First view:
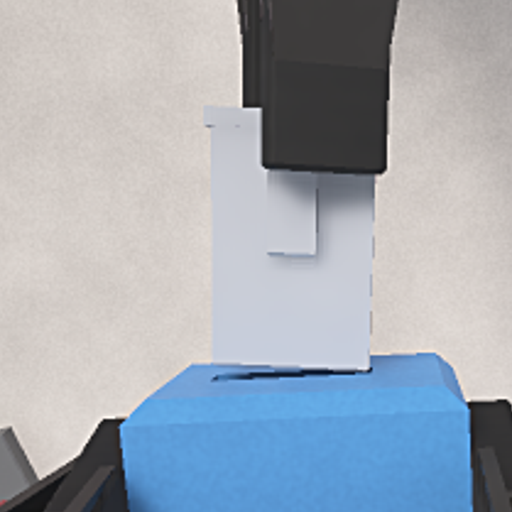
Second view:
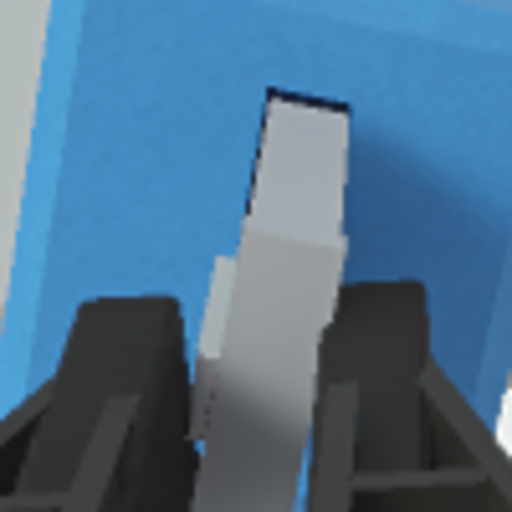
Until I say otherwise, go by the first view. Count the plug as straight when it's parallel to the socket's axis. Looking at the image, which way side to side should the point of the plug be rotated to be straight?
Right
